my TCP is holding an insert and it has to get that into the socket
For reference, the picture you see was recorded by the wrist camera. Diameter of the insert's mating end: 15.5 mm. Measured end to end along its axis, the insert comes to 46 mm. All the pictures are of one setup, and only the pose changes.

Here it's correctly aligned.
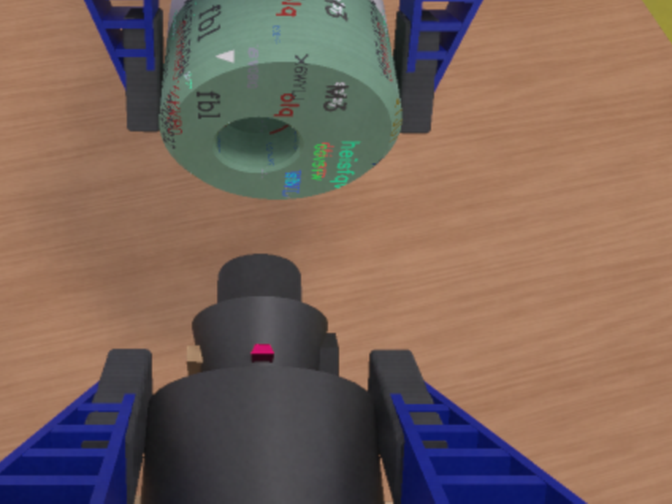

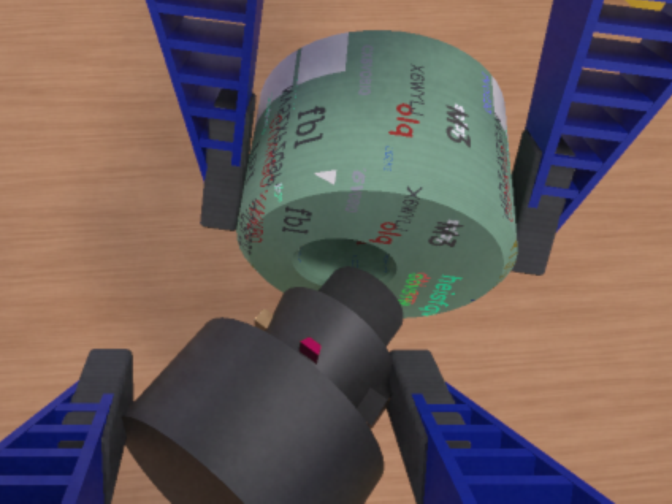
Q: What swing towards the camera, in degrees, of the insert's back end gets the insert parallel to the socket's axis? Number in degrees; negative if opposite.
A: -6.8

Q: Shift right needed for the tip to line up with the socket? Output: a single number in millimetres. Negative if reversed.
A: -4.8

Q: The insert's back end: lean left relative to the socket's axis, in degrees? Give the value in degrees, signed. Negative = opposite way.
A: 29.8
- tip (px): (368, 297)
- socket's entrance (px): (344, 265)
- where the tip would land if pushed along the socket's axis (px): (369, 275)
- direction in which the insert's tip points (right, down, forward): [0.62, -0.57, 0.54]

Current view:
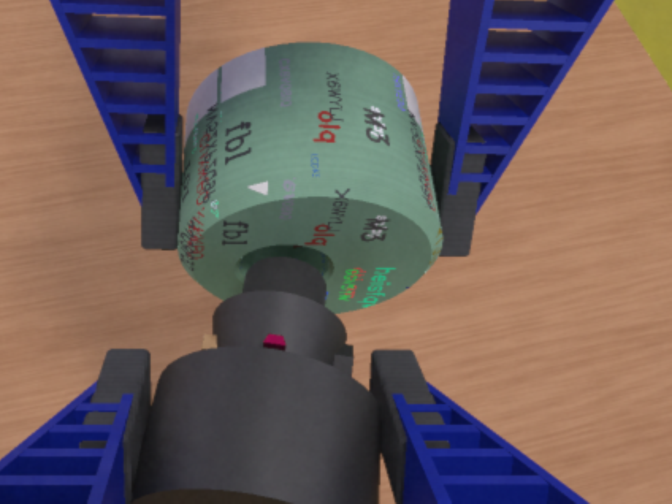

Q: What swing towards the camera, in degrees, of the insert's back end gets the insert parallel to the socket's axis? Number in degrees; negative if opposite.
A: -7.3

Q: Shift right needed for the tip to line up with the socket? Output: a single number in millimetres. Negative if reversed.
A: -0.3

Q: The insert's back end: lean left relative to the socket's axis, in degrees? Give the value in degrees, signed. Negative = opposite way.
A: 8.7
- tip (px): (286, 280)
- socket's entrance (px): (284, 270)
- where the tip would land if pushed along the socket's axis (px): (285, 264)
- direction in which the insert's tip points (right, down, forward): [0.15, -0.68, 0.71]

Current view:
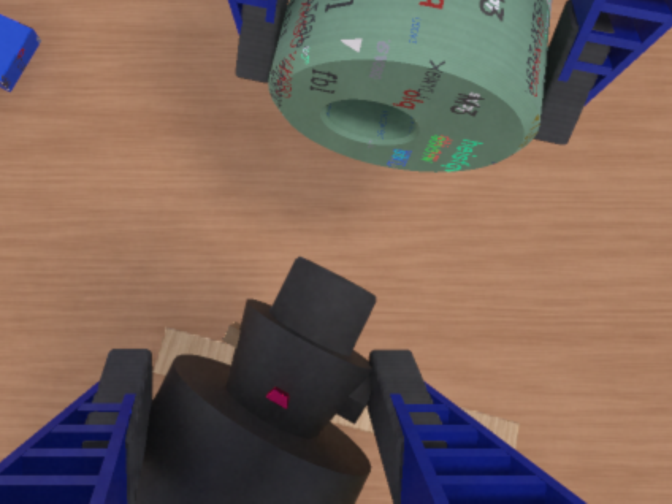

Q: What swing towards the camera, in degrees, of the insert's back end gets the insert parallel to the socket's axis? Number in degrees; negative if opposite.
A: 16.0

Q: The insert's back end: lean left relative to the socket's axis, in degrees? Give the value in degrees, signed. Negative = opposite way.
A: 15.0
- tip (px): (337, 276)
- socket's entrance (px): (369, 123)
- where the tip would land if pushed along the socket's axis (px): (369, 113)
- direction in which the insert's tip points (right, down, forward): [0.45, -0.89, 0.08]

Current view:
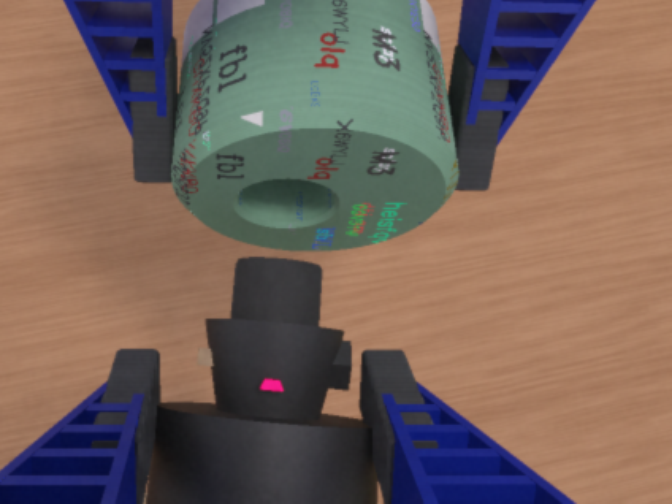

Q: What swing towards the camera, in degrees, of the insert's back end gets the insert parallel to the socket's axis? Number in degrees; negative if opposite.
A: 16.2

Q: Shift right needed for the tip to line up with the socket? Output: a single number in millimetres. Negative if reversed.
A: 1.3

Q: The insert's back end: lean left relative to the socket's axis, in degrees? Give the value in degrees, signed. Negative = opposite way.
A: 4.4
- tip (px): (279, 263)
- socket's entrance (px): (286, 204)
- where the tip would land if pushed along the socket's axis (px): (279, 213)
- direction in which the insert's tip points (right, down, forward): [0.09, -0.95, 0.29]

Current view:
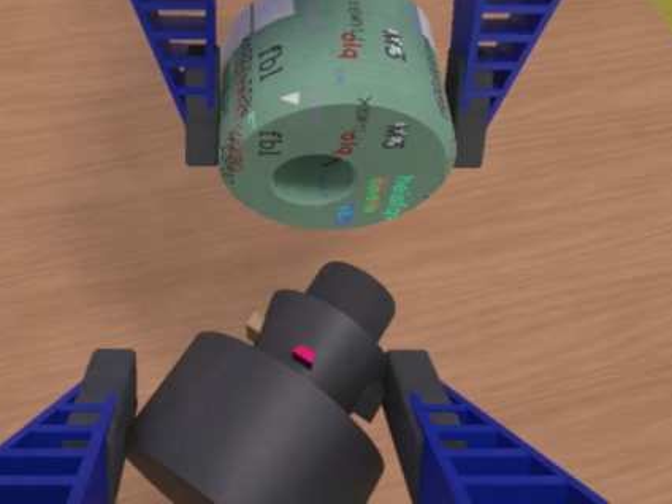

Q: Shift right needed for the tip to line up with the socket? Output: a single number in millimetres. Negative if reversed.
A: -7.0

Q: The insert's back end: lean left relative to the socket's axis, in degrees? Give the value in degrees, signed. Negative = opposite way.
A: 34.6
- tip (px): (359, 288)
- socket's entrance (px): (314, 181)
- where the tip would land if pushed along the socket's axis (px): (345, 157)
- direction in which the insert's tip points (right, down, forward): [0.56, -0.67, 0.49]

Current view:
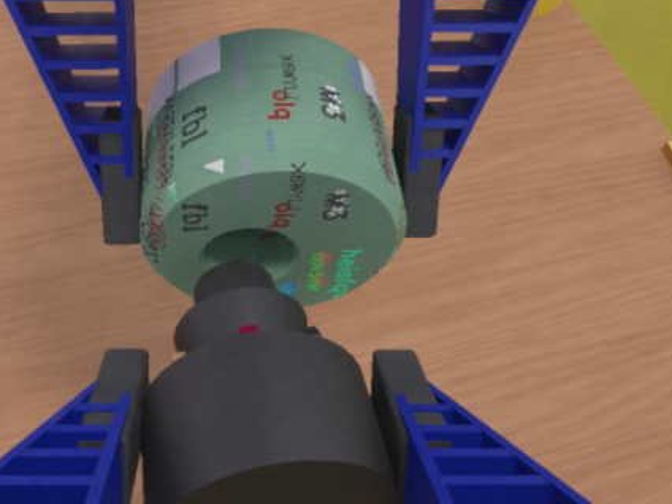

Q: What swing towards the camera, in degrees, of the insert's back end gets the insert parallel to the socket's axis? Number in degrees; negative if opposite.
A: -9.6

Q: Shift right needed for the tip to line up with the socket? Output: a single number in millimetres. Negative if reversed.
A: 3.3

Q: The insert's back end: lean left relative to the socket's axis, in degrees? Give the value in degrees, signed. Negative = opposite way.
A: -6.1
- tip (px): (233, 287)
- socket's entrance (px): (249, 257)
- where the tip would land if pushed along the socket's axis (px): (232, 268)
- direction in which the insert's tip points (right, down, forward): [-0.15, -0.59, 0.79]

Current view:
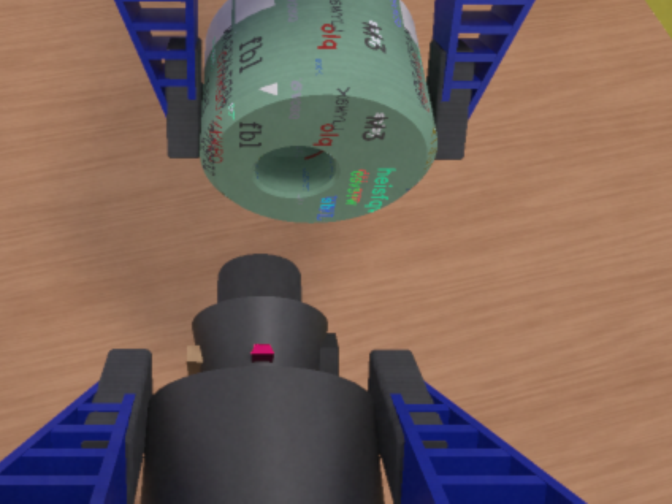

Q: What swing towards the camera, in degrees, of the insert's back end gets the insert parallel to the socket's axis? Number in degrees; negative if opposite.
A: 0.0

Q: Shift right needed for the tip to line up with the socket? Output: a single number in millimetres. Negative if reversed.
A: 7.9

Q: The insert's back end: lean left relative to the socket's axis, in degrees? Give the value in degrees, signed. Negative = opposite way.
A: 0.0
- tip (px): (259, 273)
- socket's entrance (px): (295, 173)
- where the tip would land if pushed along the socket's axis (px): (257, 154)
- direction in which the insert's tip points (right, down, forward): [0.00, -0.77, 0.63]
